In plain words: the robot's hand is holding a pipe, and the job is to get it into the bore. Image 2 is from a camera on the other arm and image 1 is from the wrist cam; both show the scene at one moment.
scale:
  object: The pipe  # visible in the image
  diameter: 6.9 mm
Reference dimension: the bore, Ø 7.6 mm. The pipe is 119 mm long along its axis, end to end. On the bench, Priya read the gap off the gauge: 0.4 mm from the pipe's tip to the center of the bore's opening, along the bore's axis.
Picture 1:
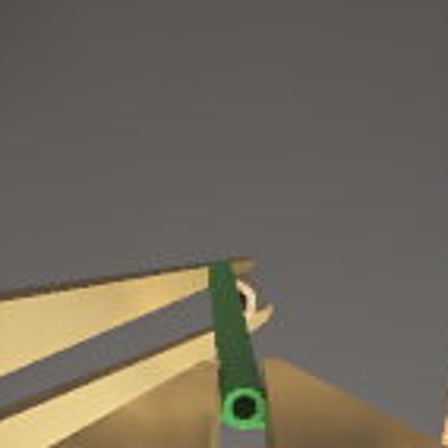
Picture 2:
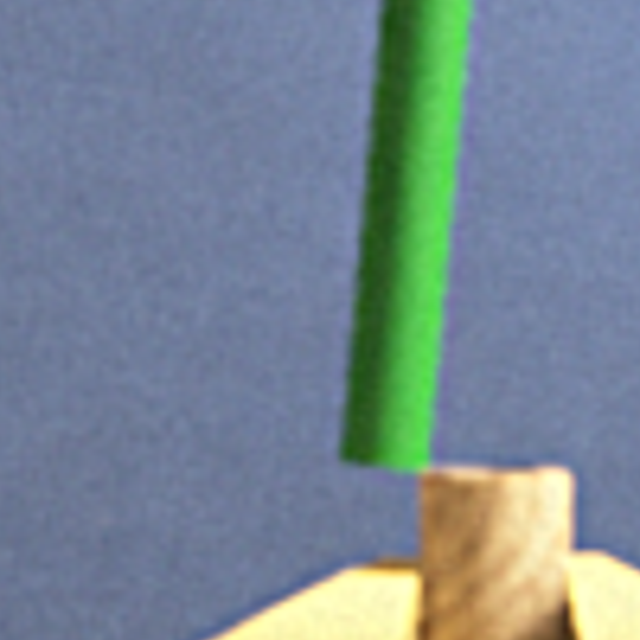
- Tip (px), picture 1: [220, 273]
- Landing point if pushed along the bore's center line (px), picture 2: [382, 471]

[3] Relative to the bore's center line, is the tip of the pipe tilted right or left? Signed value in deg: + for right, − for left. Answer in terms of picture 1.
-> -2
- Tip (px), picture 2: [382, 466]
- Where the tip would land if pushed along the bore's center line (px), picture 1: [220, 272]
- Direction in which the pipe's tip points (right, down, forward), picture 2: [-0.10, 0.99, 0.05]

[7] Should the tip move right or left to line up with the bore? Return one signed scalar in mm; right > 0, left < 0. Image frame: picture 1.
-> 3.3

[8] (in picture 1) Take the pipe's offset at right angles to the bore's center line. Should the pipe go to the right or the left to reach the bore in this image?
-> The right
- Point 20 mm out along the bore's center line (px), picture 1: [233, 313]

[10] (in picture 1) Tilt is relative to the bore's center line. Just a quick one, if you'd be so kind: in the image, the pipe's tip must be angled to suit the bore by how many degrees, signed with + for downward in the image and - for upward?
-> +4°

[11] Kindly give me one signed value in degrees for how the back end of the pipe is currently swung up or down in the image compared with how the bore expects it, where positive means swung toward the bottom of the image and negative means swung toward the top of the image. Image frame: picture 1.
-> +4°
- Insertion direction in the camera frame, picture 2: [-0.01, 1.00, 0.06]
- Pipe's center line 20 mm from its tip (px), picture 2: [406, 211]
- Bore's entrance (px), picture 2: [494, 472]

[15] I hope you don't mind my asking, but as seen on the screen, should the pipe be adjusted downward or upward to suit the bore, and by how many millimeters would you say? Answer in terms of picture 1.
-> Downward, 8.1 mm
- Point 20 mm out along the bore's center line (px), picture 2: [496, 216]
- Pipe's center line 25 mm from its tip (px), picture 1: [223, 291]
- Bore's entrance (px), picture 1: [233, 303]

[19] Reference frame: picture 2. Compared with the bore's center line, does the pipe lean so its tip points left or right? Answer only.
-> Left

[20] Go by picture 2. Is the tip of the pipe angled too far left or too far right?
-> Too far left
